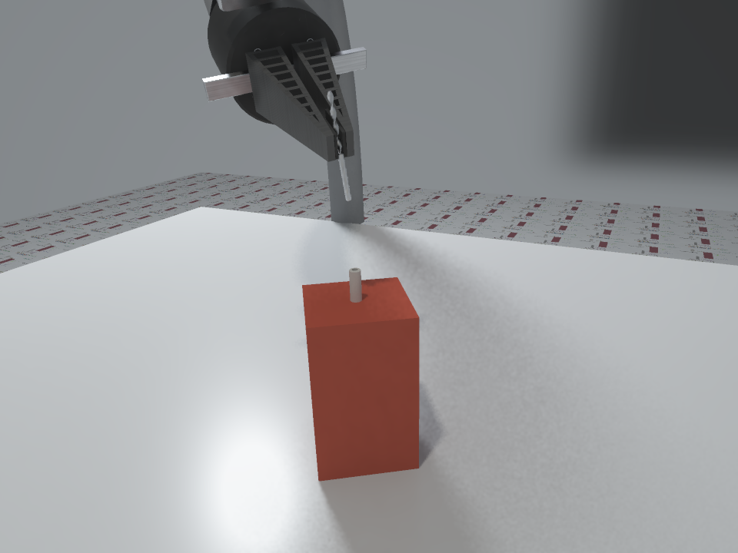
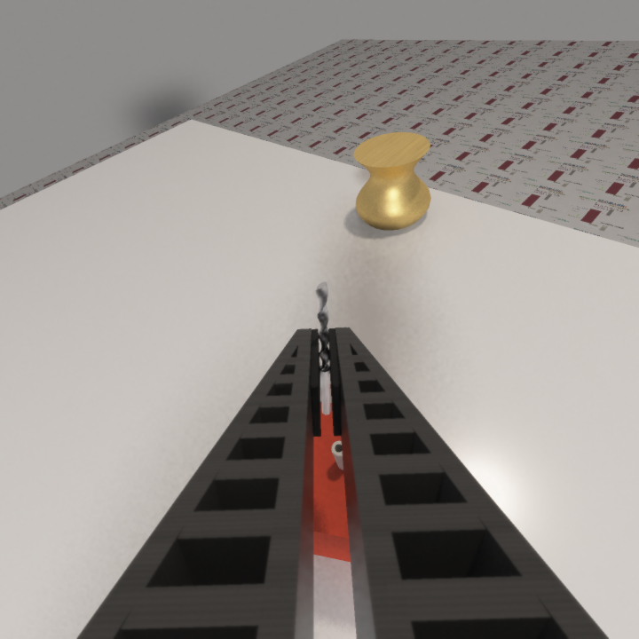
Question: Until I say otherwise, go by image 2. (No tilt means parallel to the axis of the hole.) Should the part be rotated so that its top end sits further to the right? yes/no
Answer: no
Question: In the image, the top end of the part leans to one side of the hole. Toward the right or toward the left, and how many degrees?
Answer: Toward the right, 9°
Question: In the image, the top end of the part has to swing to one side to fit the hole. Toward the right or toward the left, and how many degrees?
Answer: Toward the left, 9°
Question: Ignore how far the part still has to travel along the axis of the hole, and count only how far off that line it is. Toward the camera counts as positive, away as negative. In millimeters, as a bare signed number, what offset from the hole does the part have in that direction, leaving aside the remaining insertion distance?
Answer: 2
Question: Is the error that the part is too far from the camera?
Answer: No
